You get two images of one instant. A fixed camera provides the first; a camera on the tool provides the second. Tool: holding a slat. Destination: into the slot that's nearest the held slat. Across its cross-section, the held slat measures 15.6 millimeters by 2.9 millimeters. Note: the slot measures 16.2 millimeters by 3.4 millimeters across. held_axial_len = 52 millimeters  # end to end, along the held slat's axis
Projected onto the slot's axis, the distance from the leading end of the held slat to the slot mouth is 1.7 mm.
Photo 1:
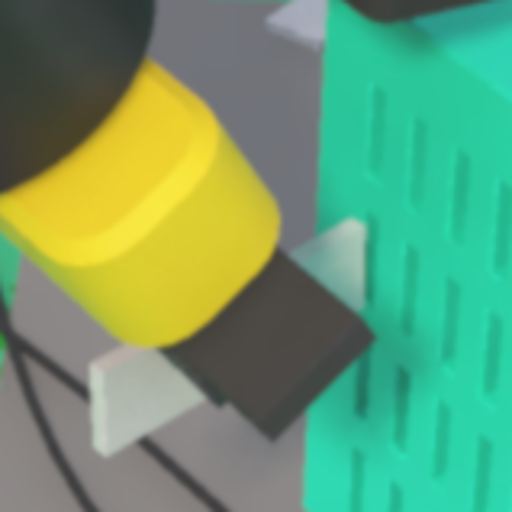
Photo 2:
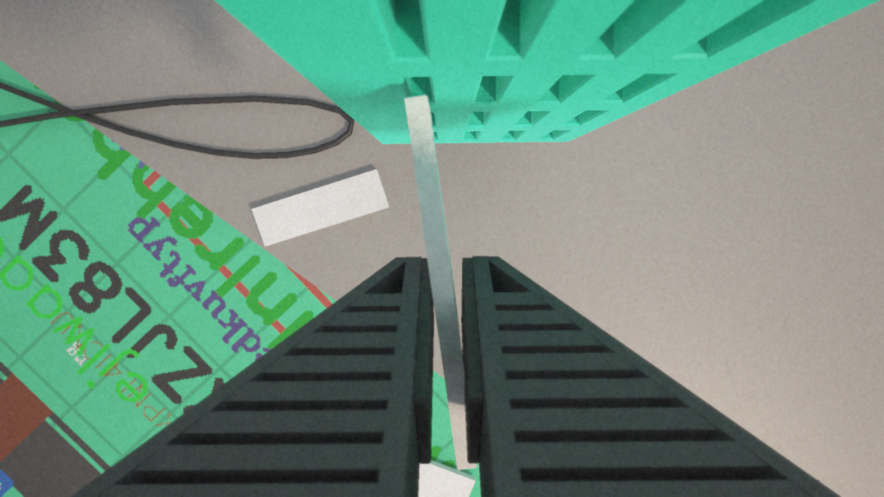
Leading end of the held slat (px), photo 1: (358, 262)
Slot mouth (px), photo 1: (368, 258)
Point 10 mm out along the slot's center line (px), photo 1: (315, 279)
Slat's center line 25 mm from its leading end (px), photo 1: (238, 330)
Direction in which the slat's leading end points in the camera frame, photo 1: [0.72, -0.37, 0.58]
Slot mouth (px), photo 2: (419, 93)
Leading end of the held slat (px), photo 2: (419, 105)
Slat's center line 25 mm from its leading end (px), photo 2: (442, 273)
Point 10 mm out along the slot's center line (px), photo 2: (420, 163)
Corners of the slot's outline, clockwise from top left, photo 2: (401, 78), (429, 77), (432, 104), (411, 105)
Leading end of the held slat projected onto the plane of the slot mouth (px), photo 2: (418, 93)
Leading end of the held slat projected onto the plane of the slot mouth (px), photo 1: (367, 258)

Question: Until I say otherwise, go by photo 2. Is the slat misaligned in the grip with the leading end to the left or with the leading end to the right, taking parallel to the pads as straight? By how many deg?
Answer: Left, 7 degrees

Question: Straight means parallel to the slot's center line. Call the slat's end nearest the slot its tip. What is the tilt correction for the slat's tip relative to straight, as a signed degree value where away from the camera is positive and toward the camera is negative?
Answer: +2°

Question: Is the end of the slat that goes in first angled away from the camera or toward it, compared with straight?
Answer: toward
